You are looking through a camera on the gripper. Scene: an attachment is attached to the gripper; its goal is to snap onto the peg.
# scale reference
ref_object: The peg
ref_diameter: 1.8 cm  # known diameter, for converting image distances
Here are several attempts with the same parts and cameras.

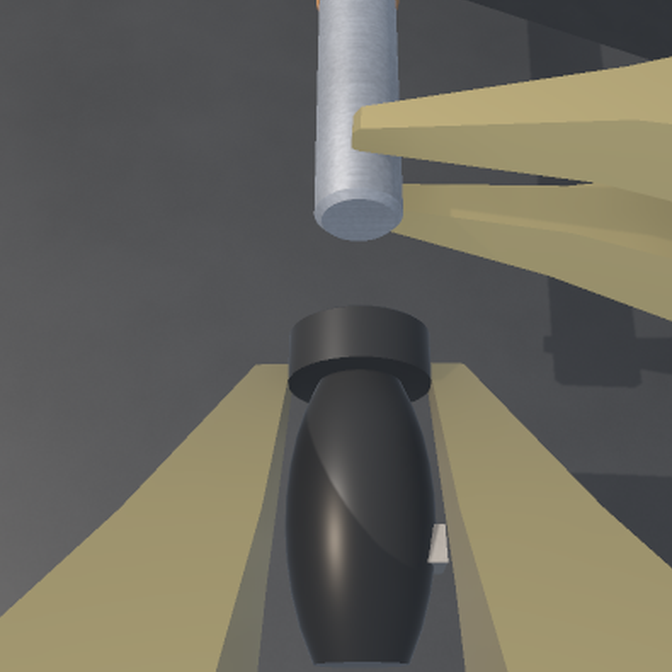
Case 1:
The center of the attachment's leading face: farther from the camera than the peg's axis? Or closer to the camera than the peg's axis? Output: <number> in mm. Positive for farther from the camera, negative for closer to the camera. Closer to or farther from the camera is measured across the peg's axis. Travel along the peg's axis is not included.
0.0
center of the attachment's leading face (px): [359, 337]

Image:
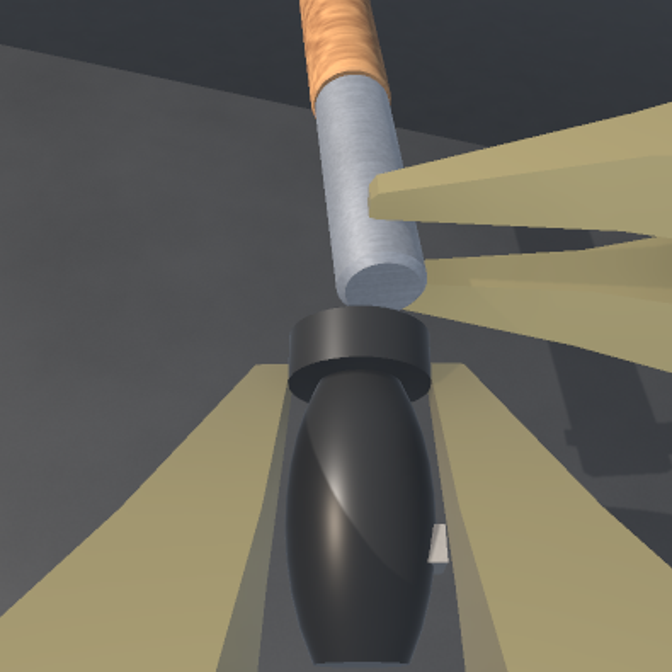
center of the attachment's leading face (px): [359, 337]

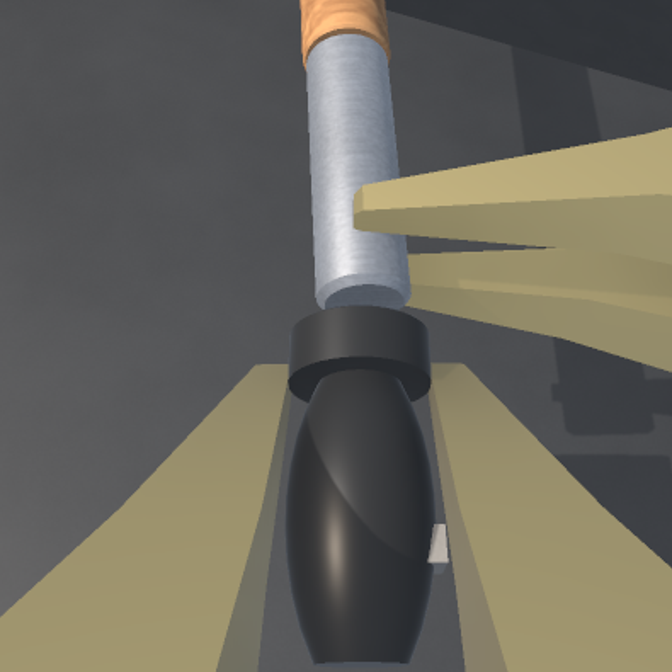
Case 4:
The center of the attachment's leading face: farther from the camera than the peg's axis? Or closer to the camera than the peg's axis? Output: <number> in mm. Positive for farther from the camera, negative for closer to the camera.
1.9
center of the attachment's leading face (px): [359, 337]

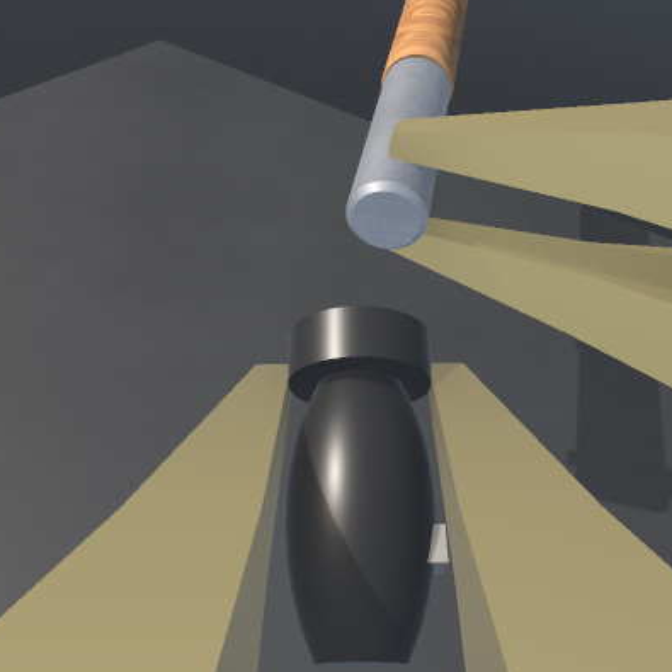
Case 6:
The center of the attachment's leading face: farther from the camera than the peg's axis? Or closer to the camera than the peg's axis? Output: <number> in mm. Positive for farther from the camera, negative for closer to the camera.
2.1
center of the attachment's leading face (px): [359, 337]

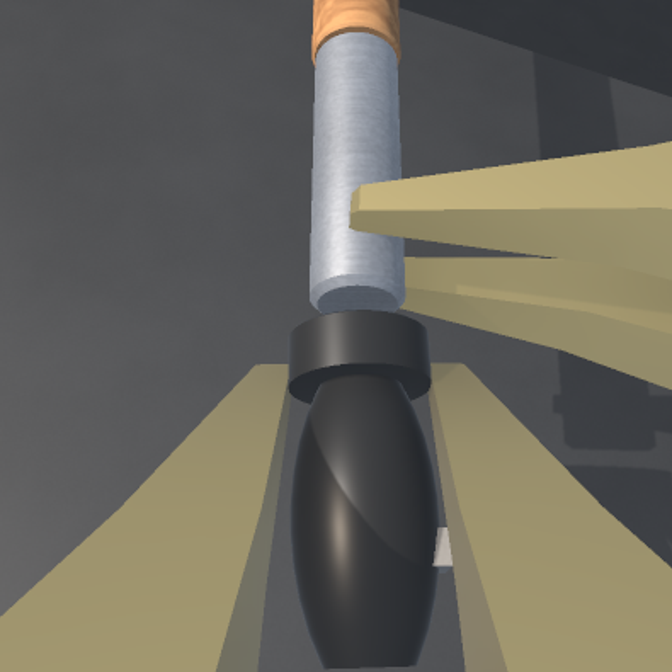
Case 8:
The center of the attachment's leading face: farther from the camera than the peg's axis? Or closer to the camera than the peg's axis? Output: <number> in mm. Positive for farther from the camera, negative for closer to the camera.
3.0
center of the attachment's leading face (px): [358, 338]

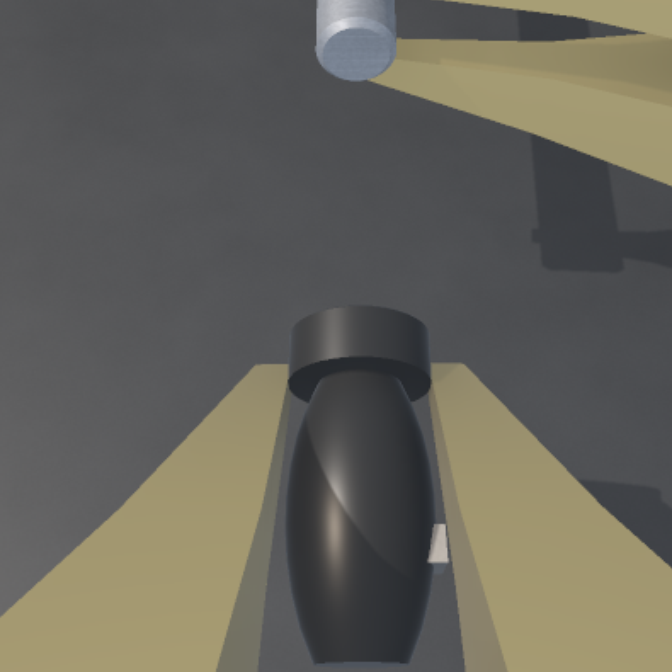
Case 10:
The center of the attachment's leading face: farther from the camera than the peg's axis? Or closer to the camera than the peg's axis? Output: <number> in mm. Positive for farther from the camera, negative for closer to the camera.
5.9
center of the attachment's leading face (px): [359, 337]

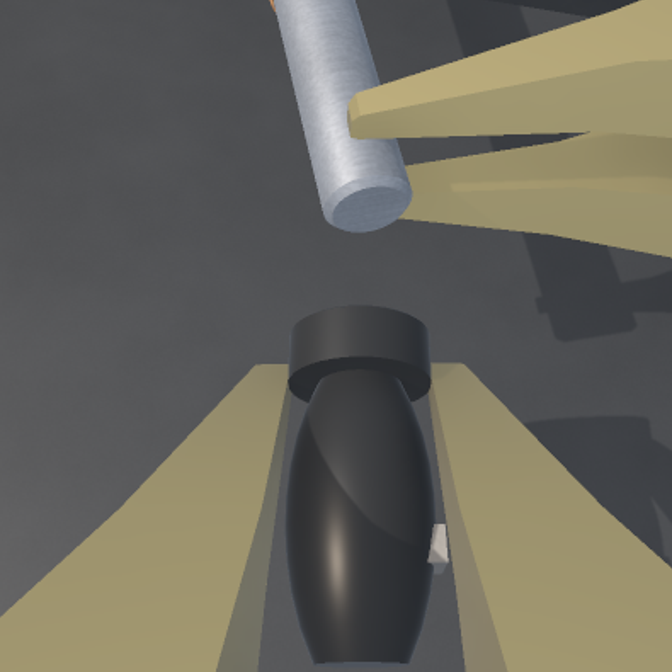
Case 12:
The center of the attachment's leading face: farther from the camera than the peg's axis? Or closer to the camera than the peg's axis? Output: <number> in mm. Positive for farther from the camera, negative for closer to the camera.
3.4
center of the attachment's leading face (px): [359, 337]

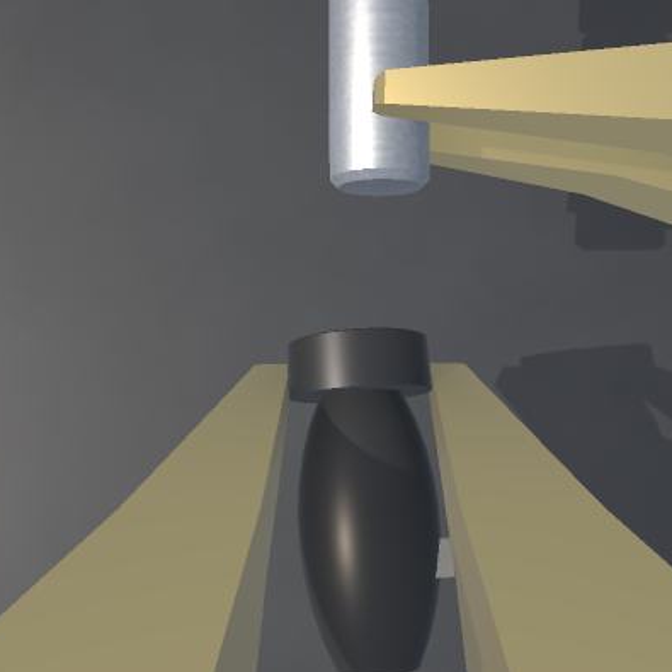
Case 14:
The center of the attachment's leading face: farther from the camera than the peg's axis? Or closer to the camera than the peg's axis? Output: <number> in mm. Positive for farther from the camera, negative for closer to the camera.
4.6
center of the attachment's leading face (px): [357, 342]
